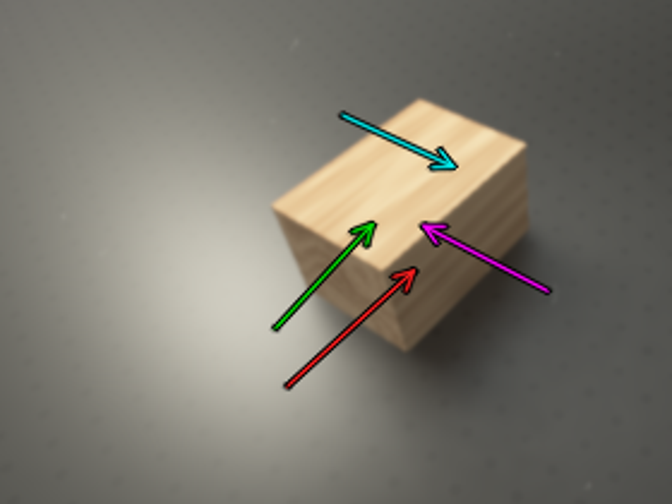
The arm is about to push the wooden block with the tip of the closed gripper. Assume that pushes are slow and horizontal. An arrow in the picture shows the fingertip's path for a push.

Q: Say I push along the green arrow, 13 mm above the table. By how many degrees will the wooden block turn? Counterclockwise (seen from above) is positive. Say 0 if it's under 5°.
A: -28
